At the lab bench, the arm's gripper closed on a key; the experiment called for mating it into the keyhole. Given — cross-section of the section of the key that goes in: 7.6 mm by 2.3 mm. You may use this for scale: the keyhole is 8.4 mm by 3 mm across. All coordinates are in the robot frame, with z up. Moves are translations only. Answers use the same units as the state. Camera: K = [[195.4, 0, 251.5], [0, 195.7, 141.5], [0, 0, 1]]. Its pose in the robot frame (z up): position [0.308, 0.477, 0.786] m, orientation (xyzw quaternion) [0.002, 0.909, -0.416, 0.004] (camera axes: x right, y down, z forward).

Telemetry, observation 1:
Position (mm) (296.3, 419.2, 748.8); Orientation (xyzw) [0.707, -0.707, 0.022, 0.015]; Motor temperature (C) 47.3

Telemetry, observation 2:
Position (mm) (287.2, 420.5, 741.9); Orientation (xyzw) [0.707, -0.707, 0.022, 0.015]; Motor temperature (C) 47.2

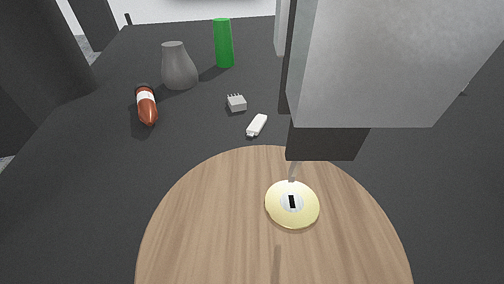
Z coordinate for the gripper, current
741.9 mm

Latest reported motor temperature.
47.2 C
